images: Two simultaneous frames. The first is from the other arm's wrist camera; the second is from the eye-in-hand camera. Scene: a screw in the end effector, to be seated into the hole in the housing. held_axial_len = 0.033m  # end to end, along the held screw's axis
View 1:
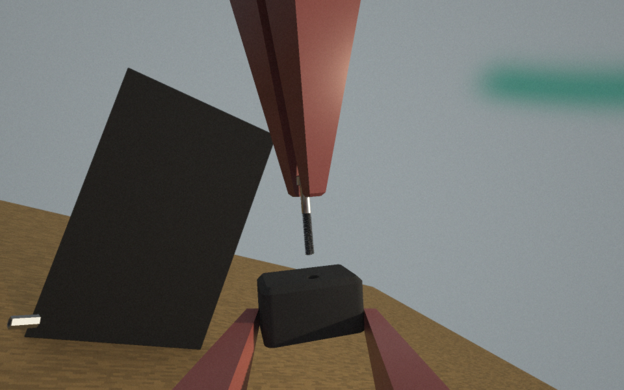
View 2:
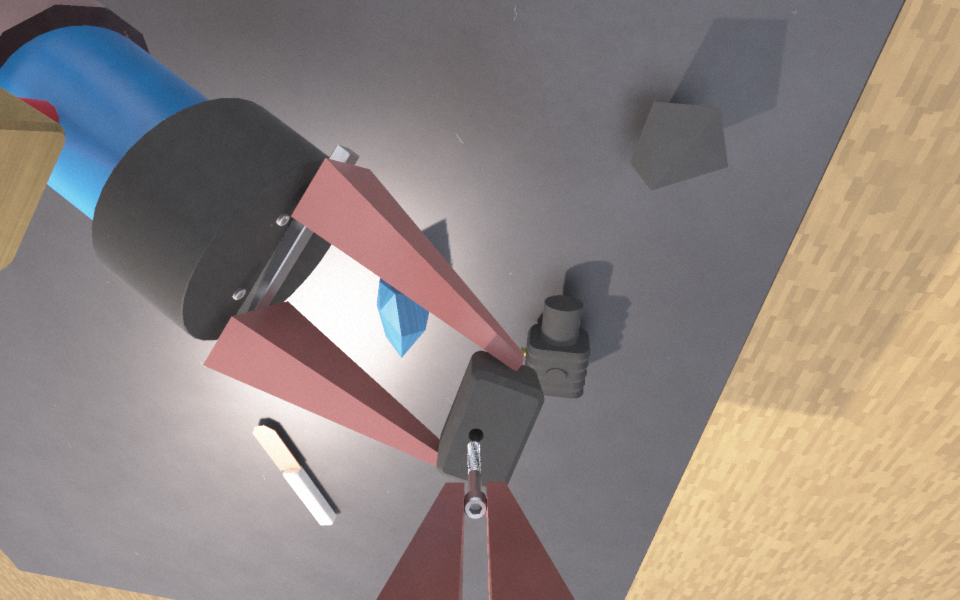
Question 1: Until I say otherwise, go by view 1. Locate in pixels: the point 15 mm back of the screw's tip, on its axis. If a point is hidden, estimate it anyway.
[306, 218]
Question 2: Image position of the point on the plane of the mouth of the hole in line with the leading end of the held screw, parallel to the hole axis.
[311, 278]
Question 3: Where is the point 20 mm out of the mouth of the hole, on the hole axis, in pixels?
[310, 229]
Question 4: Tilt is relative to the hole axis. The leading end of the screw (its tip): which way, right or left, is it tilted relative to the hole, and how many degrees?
Right, 2°
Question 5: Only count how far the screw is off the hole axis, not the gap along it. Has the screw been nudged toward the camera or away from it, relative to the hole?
Toward it
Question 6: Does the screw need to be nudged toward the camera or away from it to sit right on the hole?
Away from it
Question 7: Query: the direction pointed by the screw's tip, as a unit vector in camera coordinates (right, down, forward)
[0.08, 1.00, 0.03]
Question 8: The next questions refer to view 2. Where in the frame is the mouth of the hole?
[476, 435]
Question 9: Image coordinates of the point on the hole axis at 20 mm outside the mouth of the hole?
[475, 467]
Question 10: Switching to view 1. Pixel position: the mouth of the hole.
[312, 276]
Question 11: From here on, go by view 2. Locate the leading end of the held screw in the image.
[473, 446]
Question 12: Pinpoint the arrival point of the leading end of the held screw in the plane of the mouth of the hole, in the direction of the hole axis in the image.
[473, 431]
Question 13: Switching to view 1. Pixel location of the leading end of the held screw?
[309, 254]
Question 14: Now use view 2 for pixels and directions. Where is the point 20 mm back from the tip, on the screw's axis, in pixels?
[474, 481]
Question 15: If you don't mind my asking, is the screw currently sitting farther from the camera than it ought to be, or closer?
closer
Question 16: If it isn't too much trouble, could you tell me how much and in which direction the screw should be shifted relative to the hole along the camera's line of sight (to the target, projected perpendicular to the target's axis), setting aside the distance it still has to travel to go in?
1.5 mm away from the camera
